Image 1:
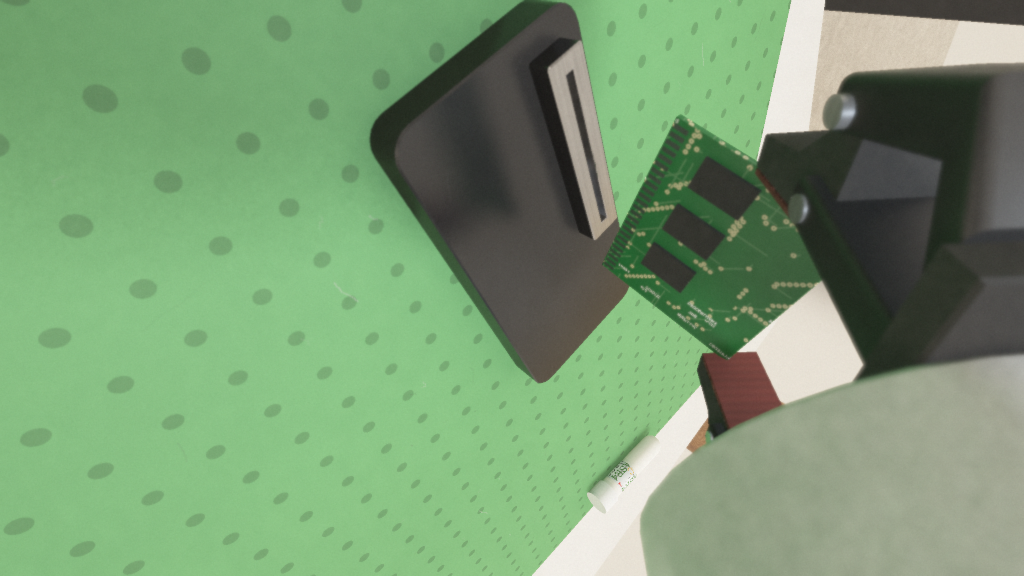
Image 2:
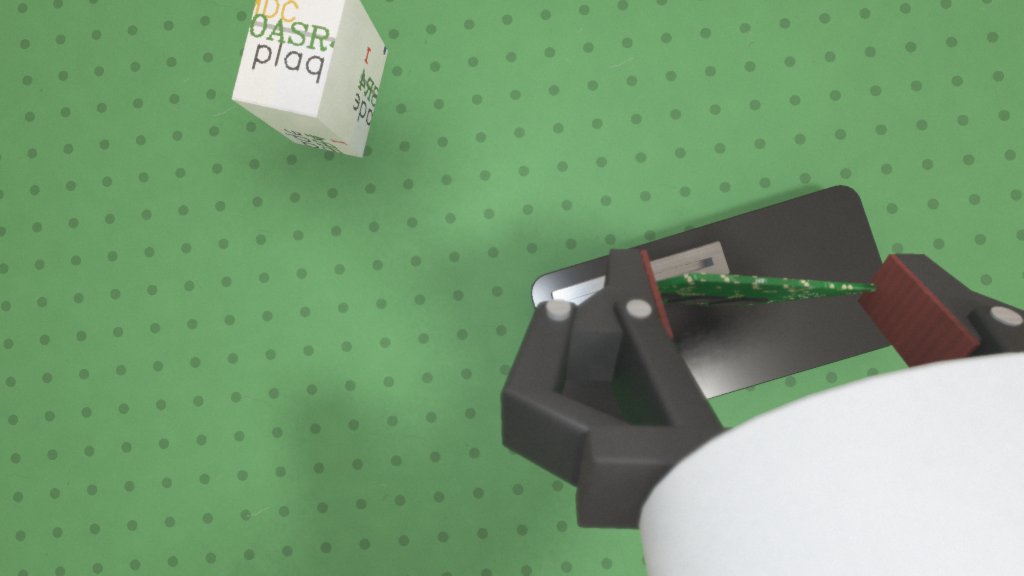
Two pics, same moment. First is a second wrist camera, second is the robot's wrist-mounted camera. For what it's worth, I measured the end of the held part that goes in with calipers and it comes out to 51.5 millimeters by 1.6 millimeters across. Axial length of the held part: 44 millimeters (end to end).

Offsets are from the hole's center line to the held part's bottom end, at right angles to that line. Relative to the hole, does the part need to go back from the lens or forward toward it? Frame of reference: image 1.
Back from the lens, 3.5 mm.

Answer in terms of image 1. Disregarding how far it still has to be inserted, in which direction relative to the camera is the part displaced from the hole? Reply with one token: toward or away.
toward

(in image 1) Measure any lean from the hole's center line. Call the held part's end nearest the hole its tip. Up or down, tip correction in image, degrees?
Down 13°

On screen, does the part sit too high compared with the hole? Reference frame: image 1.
No

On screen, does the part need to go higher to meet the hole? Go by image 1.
Yes

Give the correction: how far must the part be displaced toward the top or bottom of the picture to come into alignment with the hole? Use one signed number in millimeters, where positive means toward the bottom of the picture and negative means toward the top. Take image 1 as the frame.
-6.7 mm

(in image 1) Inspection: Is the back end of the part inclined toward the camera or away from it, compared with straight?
The back end is inclined 16° away from the camera.
